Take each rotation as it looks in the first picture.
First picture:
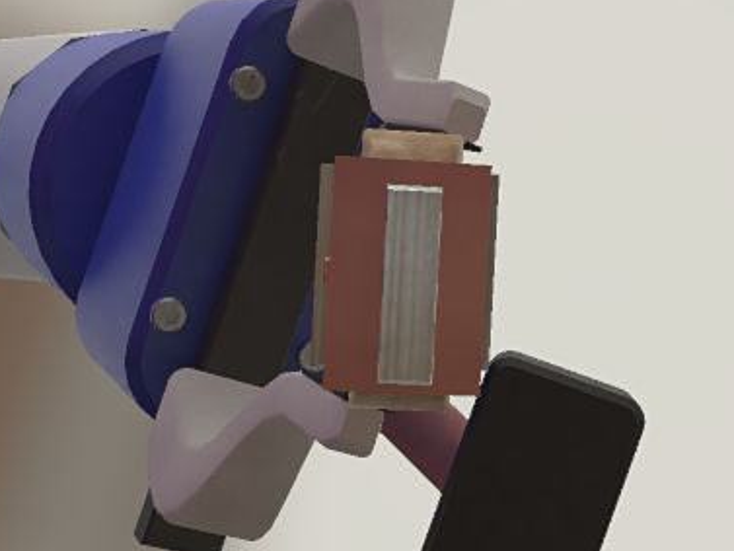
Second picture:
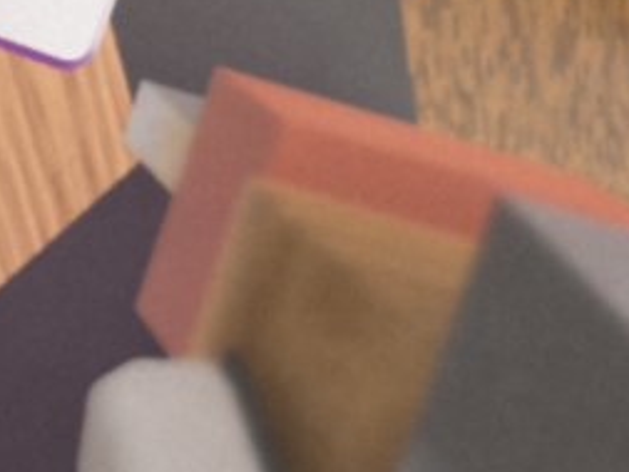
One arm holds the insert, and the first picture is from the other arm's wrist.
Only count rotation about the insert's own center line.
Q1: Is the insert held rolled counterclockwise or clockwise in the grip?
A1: counterclockwise
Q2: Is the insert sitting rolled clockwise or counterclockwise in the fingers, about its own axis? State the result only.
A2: counterclockwise
